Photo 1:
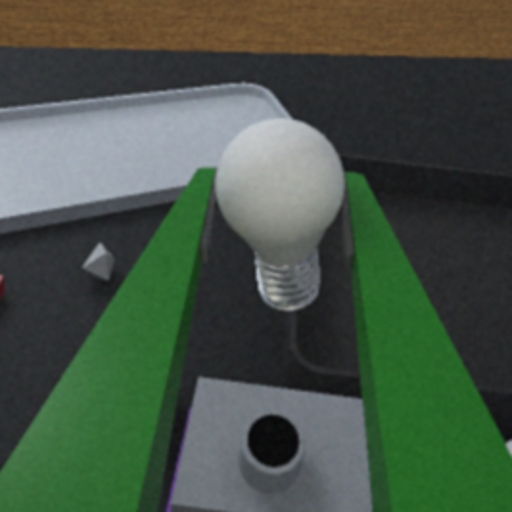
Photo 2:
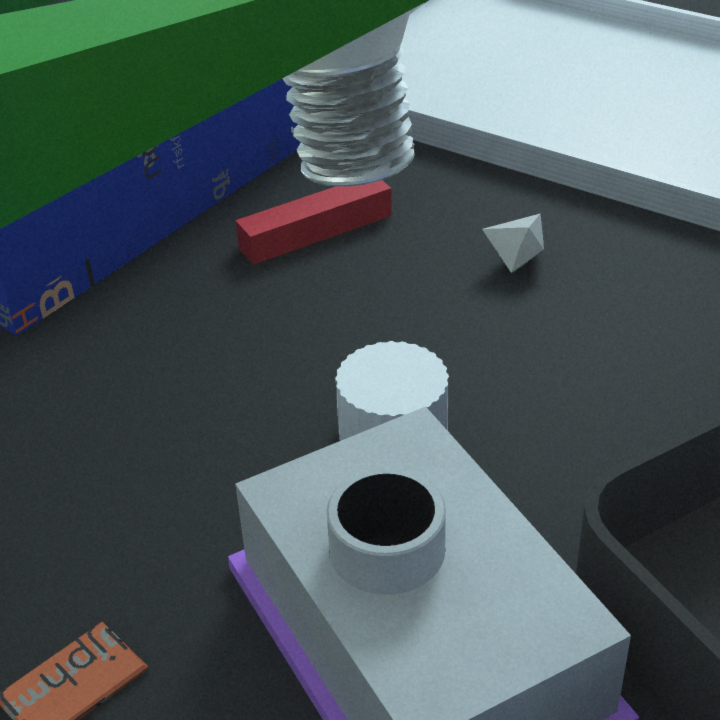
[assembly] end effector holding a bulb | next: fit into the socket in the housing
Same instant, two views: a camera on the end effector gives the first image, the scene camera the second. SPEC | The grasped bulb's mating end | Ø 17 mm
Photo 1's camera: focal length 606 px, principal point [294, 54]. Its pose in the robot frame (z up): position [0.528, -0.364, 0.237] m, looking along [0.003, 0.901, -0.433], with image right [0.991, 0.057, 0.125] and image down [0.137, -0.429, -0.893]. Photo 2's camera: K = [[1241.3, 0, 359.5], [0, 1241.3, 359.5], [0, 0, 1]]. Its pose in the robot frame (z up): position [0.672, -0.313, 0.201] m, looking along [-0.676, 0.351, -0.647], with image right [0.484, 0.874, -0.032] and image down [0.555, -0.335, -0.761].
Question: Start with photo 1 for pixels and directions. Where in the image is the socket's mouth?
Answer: [273, 439]
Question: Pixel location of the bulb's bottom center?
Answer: [289, 287]
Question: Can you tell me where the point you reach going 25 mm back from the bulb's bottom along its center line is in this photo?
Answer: [283, 218]
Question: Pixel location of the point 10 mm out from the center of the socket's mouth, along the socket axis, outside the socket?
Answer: [276, 420]
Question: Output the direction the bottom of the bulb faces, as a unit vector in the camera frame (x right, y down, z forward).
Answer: [0.06, 0.89, 0.45]
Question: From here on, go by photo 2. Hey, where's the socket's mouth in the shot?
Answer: [386, 508]
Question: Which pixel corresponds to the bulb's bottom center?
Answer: [358, 163]
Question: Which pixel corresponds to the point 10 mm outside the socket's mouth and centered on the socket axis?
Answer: [385, 469]
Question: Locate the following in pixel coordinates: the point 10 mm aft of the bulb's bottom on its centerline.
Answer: [347, 97]
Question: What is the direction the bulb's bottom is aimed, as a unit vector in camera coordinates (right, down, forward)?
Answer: [0.14, 0.84, 0.52]
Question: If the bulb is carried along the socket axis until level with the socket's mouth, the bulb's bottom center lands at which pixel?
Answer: [370, 500]
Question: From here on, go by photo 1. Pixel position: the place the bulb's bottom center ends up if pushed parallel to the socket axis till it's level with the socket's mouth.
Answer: [263, 442]
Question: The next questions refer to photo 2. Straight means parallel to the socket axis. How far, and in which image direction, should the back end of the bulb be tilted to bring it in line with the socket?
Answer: 6° to the right
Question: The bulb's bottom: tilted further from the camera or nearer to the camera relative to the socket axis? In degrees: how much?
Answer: 9° nearer
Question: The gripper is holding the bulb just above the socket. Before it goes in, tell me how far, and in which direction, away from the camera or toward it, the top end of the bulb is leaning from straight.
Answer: 9 degrees, away from the camera
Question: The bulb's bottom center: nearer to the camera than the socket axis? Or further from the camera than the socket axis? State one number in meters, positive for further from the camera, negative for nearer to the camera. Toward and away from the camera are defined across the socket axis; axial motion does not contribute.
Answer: 0.0021
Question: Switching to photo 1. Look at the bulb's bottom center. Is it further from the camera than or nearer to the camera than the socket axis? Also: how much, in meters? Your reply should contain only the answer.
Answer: 0.0016 m nearer
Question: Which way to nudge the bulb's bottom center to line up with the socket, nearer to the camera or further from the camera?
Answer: Further
